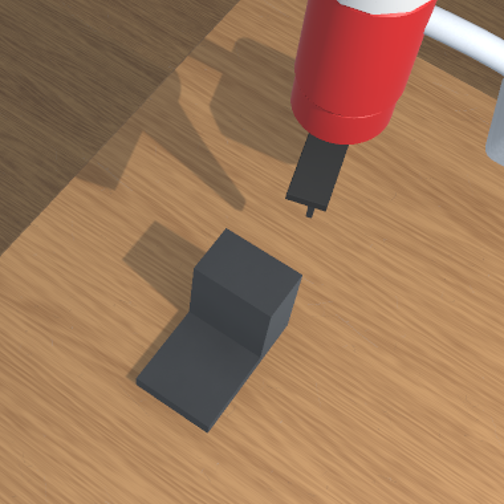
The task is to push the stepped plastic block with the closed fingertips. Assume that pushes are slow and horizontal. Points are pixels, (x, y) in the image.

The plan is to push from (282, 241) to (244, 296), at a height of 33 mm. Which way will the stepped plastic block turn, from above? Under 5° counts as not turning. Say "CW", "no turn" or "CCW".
no turn
